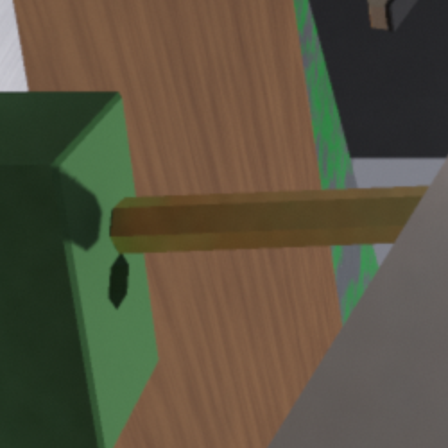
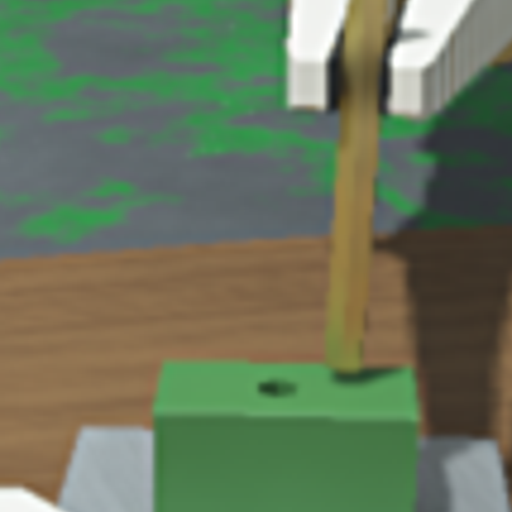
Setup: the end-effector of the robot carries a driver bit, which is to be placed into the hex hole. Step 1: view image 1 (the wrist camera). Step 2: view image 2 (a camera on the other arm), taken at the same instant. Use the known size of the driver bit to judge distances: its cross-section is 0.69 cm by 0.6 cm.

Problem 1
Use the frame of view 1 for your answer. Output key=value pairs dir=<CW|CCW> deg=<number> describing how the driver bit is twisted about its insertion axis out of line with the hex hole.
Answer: dir=CW deg=8

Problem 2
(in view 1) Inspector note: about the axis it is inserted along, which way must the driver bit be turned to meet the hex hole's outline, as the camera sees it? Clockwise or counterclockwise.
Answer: counterclockwise

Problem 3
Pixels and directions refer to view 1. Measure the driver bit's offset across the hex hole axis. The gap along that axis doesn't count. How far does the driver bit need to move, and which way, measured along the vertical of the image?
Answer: 6.8 mm toward the bottom

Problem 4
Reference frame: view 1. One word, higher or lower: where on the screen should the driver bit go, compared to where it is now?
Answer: lower

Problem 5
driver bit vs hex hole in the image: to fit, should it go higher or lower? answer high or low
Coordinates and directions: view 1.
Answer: low

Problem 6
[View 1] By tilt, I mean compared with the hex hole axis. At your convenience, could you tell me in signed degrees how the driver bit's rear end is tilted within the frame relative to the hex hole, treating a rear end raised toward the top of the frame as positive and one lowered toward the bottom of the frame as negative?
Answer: +2°

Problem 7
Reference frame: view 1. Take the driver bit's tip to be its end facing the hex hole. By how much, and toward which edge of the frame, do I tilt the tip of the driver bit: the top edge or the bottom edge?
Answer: 2° toward the top edge

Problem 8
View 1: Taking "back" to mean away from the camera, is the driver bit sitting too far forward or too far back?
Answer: too far forward
